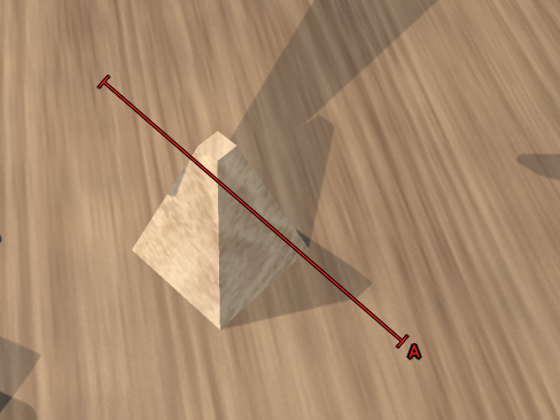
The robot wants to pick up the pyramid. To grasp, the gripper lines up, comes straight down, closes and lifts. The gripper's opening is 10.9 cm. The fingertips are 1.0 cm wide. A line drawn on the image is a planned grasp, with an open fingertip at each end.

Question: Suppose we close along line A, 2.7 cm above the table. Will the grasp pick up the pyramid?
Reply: Yes
